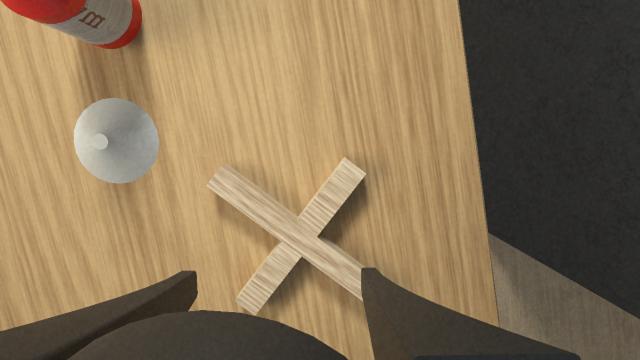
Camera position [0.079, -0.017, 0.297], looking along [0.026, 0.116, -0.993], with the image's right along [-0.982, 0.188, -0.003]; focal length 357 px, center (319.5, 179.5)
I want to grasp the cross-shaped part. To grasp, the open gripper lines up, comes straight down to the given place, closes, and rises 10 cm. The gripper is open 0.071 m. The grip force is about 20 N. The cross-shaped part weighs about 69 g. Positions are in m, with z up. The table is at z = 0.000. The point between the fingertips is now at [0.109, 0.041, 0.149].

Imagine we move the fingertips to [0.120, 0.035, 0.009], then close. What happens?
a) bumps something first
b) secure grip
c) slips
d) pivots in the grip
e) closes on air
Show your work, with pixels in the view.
Open fingertips: [240, 210] and [326, 208]
Their height above the table: 0.009 m
Way in: a finger hits the cross-shaped part at [327, 205].
Answer: a

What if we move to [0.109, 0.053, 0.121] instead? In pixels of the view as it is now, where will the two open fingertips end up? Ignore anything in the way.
[221, 283] and [359, 280]

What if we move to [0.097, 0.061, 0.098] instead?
[254, 277] and [377, 275]

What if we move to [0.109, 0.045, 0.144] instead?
[203, 287] and [361, 284]

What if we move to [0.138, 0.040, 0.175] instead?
[95, 324] and [290, 321]

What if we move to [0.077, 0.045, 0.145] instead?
[270, 275] and [431, 272]

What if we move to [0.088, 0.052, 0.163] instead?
[241, 314] and [421, 311]

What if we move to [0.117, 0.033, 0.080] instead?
[219, 228] and [333, 226]
